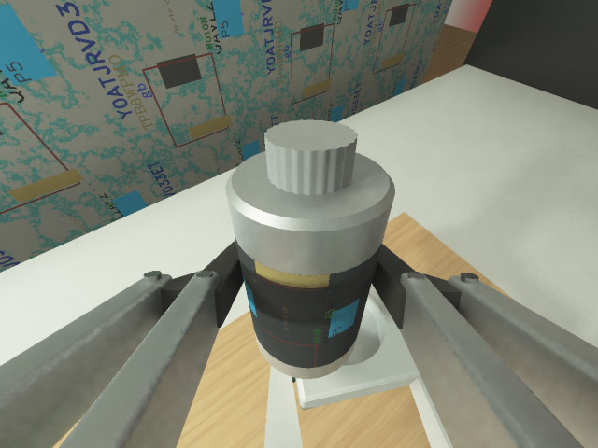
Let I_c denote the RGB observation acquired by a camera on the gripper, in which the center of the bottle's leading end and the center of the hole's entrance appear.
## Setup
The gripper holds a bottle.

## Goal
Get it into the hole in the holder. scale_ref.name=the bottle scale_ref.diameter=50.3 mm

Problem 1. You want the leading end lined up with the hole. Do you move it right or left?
Right
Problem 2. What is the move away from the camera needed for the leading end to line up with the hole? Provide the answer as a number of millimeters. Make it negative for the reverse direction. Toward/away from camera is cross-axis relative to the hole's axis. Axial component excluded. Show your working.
Leading end at [305, 326], hole at [339, 315]
Gap along the axis ≈ 27.8 mm
Pushed straight in, it lands at [304, 347]
Its miss has a component of 39.7 px towards the camera
Scale that way ≈ 1.61 px/mm
Offset = 39.7 / 1.61 = 24.7 mm
Answer: 24.7
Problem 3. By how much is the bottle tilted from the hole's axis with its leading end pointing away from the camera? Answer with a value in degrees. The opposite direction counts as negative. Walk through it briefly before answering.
If it were straight, the bottle would be seen about 24° from end-on
It's seen about 30° from end-on
Its tail end leans 30 - 24 = 6° away from the camera, so its leading end points towards the camera
Answer: -6
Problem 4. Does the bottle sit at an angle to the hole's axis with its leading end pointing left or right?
Right
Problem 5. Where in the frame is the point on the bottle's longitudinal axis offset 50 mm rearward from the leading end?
[307, 256]
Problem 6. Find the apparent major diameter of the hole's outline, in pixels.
96 px
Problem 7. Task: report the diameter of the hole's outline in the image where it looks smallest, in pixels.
84 px
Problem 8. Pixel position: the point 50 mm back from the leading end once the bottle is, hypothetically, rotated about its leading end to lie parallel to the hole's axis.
[311, 267]
